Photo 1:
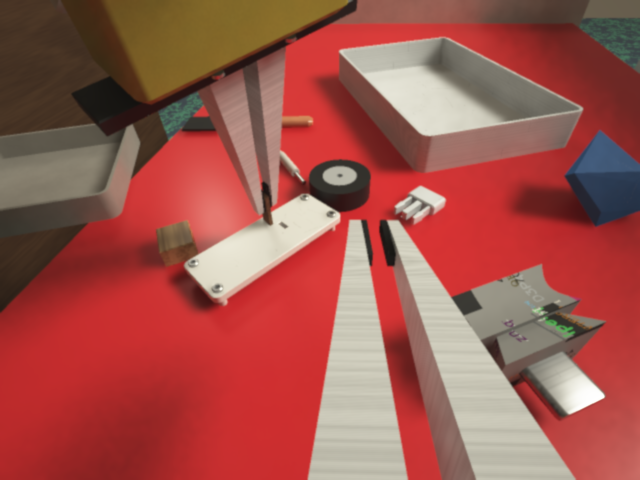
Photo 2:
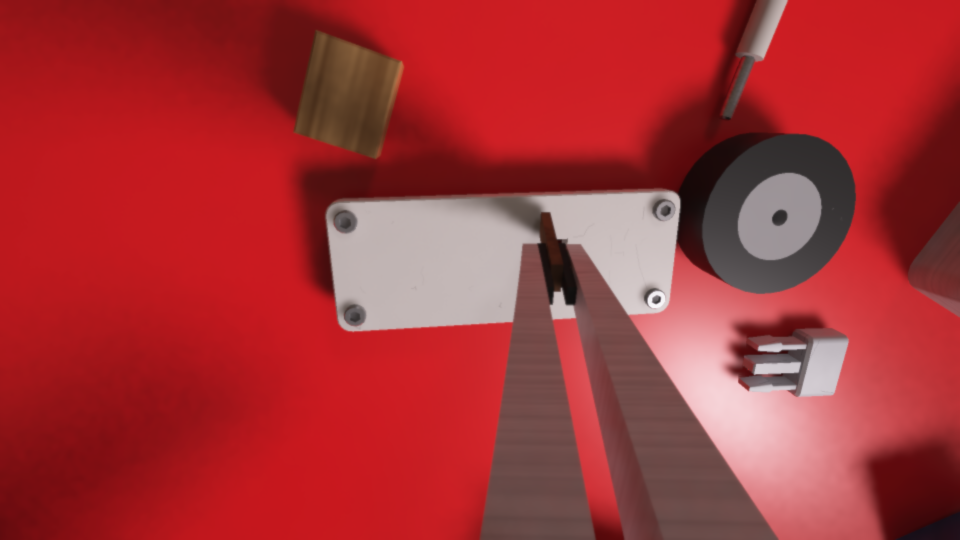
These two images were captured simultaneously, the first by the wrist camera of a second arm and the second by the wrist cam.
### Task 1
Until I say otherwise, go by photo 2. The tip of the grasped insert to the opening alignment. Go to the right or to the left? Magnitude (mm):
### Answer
Right, 5.7 mm
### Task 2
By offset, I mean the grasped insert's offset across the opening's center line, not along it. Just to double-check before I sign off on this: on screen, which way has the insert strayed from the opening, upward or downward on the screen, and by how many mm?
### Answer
Upward, 8.7 mm
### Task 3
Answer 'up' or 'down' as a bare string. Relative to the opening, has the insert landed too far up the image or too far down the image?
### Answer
up
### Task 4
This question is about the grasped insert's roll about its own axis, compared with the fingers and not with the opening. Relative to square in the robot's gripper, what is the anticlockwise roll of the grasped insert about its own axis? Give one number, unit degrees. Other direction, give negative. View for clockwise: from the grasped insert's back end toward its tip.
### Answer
0
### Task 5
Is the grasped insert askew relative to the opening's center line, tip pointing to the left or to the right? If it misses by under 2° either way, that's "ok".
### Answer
Right
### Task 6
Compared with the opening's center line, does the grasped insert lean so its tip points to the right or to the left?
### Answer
Right
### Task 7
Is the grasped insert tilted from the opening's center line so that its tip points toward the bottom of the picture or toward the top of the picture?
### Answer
Up
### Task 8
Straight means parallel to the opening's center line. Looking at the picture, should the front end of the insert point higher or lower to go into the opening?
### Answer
lower
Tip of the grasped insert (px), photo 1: [268, 221]
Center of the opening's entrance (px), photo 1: [283, 225]
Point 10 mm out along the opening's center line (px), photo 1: [281, 213]
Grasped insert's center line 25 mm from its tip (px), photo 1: [263, 198]
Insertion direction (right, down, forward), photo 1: [0.04, 0.72, 0.69]
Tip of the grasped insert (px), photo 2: [544, 224]
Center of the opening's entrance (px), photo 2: [561, 251]
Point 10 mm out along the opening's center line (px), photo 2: [571, 261]
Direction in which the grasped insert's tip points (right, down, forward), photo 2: [0.03, -0.51, 0.86]
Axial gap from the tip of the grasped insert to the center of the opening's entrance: 1.1 mm
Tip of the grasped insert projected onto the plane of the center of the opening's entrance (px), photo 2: [543, 223]
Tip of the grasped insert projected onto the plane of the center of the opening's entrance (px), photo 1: [268, 223]
